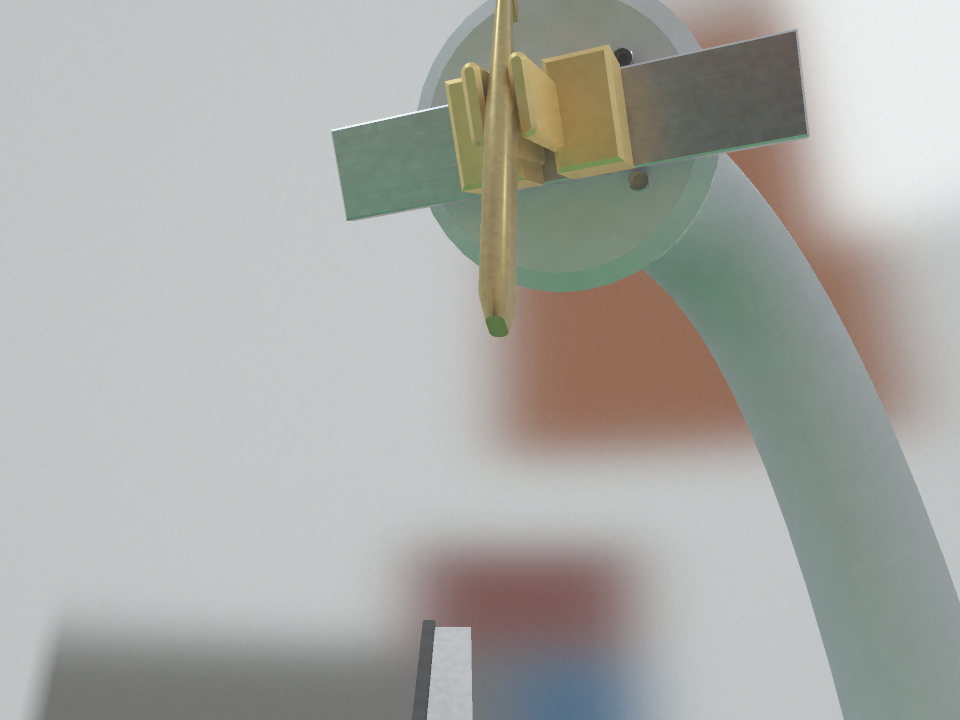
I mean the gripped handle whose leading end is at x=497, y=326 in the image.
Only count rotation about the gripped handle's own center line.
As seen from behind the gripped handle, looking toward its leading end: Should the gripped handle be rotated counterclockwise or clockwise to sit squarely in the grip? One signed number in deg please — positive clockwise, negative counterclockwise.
6
